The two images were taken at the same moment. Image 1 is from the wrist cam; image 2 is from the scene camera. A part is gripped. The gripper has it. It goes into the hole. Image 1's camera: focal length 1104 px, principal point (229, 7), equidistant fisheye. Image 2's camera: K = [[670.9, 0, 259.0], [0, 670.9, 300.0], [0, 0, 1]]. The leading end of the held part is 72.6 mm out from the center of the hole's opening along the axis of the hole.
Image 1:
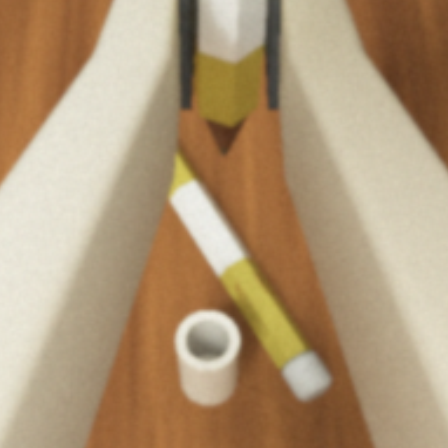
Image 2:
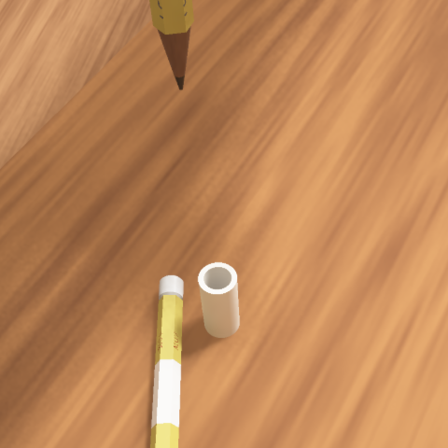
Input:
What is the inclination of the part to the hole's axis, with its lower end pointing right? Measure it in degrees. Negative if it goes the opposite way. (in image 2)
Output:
0
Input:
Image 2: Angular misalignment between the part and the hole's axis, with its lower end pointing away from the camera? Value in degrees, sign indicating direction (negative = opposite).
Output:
-2
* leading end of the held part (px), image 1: (224, 153)
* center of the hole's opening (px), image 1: (207, 340)
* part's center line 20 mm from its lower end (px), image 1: (226, 80)
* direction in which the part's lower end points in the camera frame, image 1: [-0.02, 0.56, 0.83]
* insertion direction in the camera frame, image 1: [-0.01, 0.58, 0.81]
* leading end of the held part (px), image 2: (181, 89)
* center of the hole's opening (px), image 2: (217, 278)
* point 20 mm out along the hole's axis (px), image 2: (213, 237)
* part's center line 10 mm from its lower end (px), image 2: (176, 48)
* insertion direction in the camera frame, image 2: [0.01, 0.56, 0.83]
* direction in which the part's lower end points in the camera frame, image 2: [0.00, 0.59, 0.81]
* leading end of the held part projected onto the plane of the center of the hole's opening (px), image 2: (205, 280)
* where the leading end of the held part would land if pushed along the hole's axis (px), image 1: (223, 328)
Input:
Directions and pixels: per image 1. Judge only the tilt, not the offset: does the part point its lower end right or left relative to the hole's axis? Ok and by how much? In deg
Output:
1° left
